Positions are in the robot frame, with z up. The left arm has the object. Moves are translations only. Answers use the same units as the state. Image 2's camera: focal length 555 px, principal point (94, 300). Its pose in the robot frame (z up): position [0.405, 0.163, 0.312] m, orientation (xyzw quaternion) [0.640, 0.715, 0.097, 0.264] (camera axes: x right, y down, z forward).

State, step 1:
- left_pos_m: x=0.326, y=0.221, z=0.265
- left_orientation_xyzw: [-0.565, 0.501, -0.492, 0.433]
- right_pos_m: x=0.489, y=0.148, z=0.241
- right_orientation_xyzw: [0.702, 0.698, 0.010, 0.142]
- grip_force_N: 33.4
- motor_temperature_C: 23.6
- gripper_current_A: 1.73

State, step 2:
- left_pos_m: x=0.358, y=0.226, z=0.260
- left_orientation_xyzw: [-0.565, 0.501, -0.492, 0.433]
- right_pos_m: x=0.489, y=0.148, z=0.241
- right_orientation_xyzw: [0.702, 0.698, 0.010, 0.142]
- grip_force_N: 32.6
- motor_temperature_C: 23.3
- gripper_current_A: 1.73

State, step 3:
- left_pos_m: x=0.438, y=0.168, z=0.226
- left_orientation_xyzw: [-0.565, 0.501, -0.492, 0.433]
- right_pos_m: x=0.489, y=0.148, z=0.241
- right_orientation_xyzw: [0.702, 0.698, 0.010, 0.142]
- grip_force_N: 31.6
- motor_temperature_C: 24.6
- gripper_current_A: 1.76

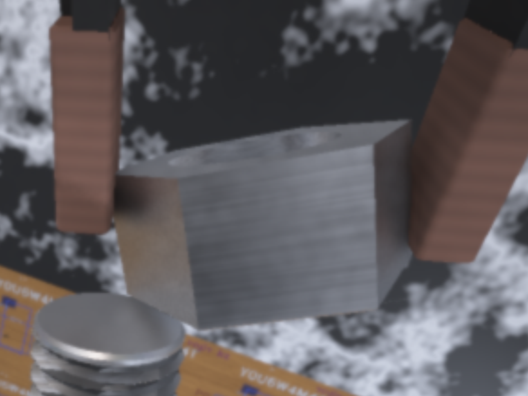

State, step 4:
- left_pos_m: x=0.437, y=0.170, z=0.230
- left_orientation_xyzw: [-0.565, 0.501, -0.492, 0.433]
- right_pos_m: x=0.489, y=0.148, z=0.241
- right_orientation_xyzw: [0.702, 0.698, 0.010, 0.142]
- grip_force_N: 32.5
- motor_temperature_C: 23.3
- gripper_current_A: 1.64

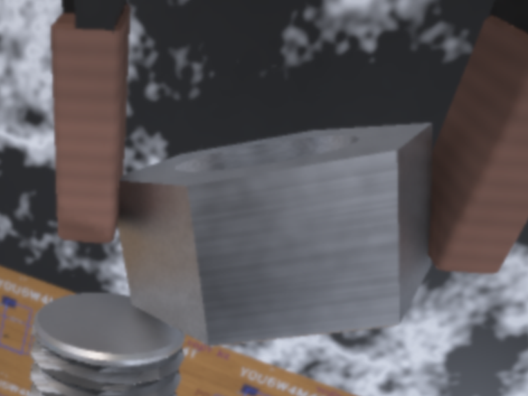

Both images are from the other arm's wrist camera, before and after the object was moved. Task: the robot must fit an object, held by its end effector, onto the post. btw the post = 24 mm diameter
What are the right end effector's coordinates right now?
x=0.489, y=0.148, z=0.241

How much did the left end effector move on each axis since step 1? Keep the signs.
x=0.111, y=-0.051, z=-0.035

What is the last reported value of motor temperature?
23.3 C

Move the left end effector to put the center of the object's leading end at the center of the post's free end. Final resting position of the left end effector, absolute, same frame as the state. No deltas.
x=0.442, y=0.147, z=0.240
